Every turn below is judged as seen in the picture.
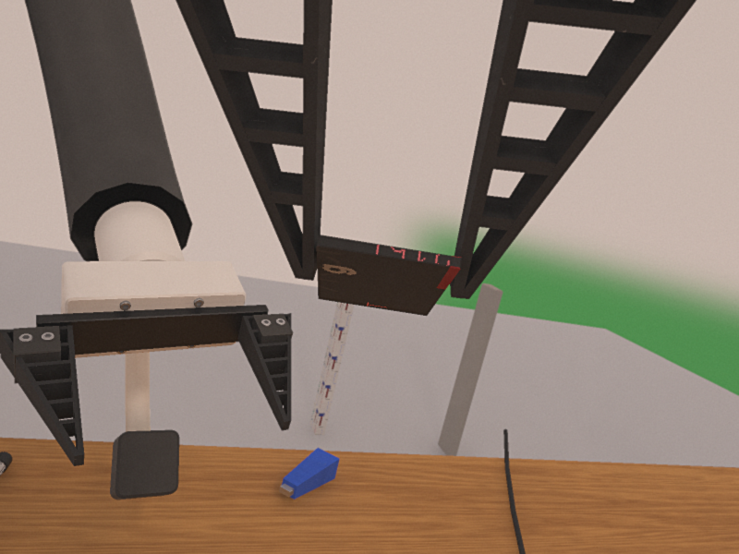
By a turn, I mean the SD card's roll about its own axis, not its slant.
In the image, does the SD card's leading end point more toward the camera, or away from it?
Away
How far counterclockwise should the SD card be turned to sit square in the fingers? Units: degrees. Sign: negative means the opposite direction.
1
